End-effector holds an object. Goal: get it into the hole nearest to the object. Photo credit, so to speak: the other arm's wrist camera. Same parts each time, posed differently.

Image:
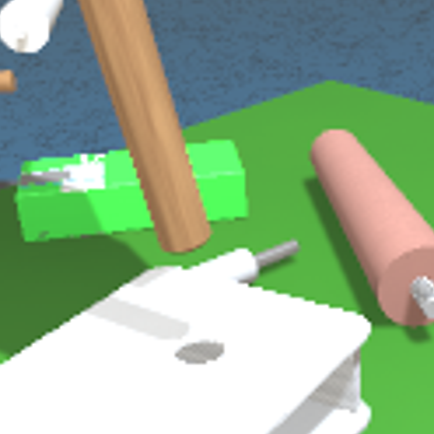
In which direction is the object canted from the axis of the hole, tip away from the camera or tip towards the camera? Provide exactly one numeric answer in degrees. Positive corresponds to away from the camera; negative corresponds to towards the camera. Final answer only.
0
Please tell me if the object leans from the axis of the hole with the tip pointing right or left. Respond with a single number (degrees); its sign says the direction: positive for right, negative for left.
10
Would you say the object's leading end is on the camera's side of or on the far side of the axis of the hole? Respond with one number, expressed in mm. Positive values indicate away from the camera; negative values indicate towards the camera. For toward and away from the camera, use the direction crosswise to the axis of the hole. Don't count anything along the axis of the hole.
-0.2
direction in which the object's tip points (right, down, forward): [0.22, 0.82, 0.53]

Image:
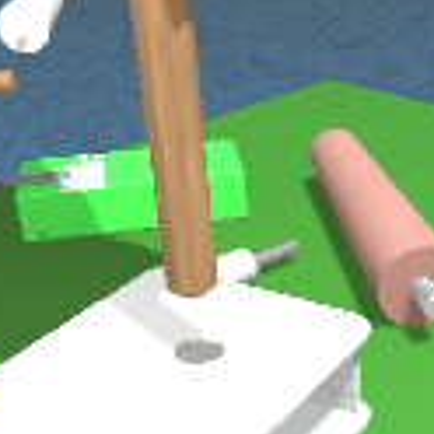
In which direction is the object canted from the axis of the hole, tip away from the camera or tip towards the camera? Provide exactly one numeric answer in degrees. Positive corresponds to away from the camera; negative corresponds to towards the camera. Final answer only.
0
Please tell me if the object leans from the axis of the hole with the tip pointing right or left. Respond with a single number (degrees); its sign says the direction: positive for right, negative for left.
0
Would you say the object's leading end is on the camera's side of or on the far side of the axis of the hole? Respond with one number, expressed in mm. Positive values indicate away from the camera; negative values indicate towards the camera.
0.0
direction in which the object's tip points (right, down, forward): [0.05, 0.85, 0.52]

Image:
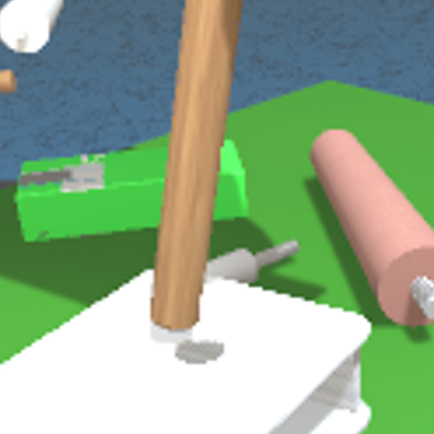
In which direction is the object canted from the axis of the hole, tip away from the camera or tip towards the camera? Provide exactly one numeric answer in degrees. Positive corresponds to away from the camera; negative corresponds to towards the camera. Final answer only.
-5
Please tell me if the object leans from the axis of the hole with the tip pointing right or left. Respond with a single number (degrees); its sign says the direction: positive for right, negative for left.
-13
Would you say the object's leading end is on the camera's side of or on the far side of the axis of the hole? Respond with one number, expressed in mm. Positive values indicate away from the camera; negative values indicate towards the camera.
5.0
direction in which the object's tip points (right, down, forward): [-0.16, 0.89, 0.42]

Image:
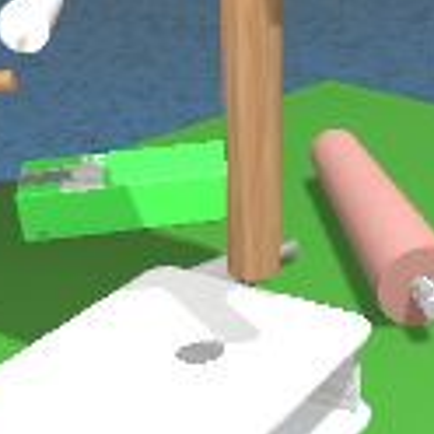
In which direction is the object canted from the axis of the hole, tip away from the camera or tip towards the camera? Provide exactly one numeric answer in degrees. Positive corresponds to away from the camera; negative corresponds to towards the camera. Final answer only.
0
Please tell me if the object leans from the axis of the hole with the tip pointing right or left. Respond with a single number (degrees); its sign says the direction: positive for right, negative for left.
-3
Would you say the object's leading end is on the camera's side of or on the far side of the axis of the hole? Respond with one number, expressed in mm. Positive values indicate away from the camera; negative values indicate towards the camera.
-1.9
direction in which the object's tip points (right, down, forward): [0.00, 0.85, 0.52]

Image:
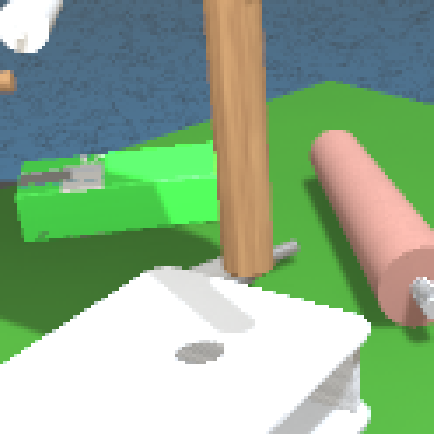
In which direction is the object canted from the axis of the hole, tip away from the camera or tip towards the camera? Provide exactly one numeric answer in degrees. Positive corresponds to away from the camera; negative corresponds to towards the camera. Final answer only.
-2
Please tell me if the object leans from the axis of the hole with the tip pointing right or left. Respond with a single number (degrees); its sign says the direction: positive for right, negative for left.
-1
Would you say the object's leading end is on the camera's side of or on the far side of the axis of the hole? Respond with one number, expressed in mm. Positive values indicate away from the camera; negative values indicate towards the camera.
2.7
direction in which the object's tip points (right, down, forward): [0.04, 0.87, 0.49]

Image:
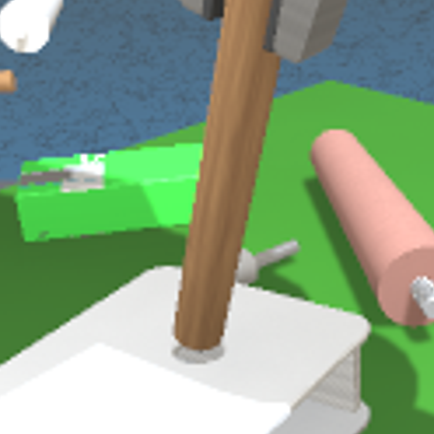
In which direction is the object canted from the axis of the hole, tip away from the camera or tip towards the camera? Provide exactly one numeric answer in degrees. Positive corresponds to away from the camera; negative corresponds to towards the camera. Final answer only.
13
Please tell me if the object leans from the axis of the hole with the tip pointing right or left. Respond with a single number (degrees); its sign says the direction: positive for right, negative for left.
-12
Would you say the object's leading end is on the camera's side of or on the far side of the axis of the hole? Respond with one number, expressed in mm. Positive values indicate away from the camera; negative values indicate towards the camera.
-0.1
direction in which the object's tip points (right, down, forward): [-0.19, 0.73, 0.66]

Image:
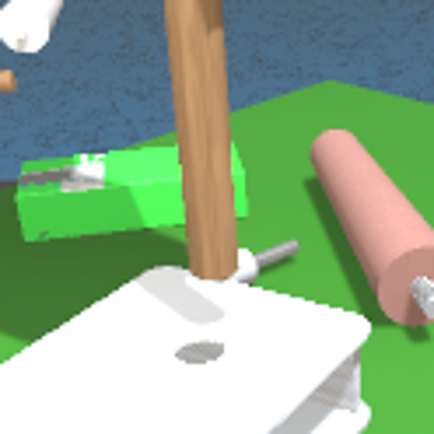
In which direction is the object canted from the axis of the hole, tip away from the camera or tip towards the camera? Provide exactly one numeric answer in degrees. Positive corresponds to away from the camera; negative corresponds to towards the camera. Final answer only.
1
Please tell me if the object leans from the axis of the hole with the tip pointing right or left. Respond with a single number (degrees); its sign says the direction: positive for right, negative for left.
-1
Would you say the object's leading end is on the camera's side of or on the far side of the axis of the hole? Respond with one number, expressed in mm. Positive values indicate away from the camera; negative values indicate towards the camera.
8.7
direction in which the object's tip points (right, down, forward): [0.03, 0.85, 0.53]

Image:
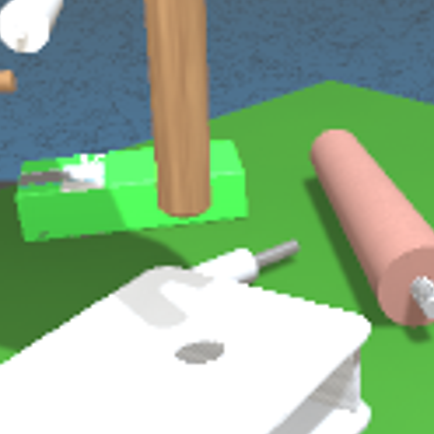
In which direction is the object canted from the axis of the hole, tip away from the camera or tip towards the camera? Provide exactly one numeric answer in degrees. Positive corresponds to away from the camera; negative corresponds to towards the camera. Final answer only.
3
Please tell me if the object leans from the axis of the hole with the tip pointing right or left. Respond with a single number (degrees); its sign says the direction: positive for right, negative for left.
-3
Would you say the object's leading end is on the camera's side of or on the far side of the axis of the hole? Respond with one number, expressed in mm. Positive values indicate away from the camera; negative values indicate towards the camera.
2.6
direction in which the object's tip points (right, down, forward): [-0.01, 0.83, 0.56]
